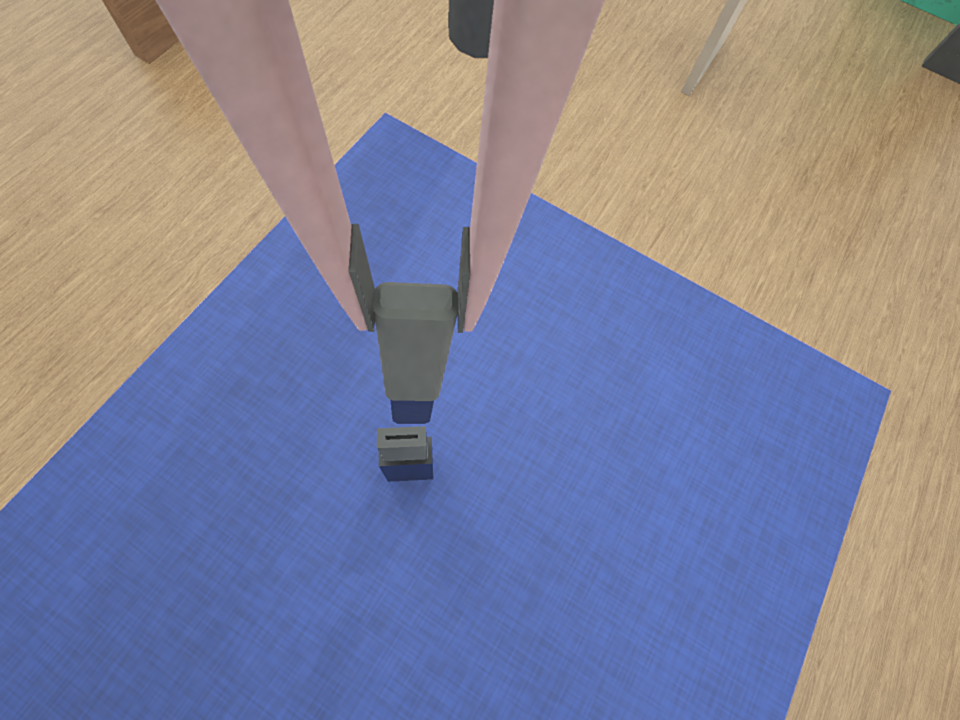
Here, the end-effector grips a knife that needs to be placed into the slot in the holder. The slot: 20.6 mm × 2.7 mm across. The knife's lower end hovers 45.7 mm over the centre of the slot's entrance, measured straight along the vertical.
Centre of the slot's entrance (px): x=401, y=437
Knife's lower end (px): x=411, y=423
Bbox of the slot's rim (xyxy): [384, 434, 418, 439]
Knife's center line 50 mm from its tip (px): x=412, y=399
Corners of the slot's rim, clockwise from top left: x=384, y=435, x=418, y=434, x=418, y=438, x=384, y=439
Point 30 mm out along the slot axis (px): x=398, y=425
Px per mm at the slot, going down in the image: 1.6
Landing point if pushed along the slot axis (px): x=414, y=441
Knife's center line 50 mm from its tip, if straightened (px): x=406, y=395

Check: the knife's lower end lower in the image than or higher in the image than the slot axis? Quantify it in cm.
Lower, 0.27 cm

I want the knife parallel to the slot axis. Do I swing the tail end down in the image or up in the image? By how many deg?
Up, 2°

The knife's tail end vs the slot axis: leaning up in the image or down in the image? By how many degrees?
Down, 2°

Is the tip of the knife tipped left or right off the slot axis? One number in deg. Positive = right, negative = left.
-3

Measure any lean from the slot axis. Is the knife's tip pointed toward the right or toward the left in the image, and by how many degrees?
Toward the left, 3°

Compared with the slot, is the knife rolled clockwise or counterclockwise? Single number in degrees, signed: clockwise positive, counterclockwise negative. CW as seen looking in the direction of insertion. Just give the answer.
2
